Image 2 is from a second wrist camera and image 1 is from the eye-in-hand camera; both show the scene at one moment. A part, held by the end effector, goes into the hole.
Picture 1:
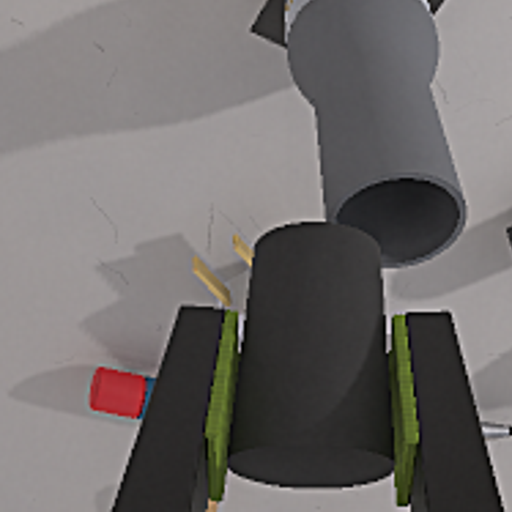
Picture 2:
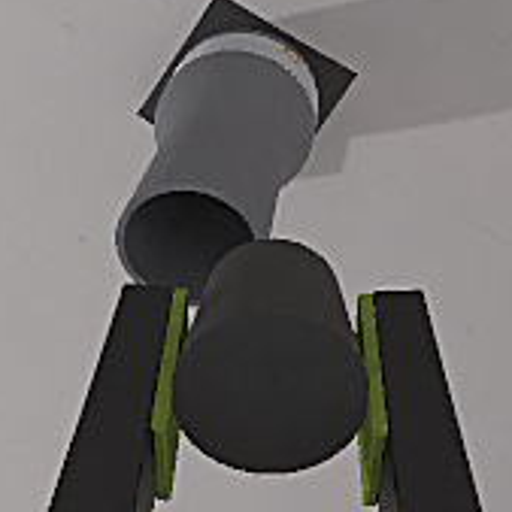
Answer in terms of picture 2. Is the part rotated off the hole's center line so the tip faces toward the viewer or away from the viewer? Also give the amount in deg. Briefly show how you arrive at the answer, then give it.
If it were straight, the part would be seen about 32° from end-on
It's seen about 19° from end-on
Its tail end leans 32 - 19 = 13° toward the viewer, so its tip points away from the viewer
Answer: 13° away
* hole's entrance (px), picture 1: (397, 223)
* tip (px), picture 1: (317, 254)
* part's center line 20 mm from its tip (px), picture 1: (313, 362)
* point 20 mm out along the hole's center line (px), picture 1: (413, 307)
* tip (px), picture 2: (273, 297)
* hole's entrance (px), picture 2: (189, 247)
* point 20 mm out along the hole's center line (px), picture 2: (165, 309)
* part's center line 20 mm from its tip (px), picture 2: (271, 344)
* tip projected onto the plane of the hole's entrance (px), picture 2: (278, 268)
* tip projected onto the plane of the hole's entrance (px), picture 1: (313, 215)

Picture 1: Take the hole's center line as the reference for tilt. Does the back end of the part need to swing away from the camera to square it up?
No

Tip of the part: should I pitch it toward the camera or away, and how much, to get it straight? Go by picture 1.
Away, 12°

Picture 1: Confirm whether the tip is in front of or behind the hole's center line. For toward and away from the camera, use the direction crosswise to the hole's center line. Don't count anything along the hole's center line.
in front

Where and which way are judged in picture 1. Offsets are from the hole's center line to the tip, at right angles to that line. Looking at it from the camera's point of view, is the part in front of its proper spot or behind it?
front
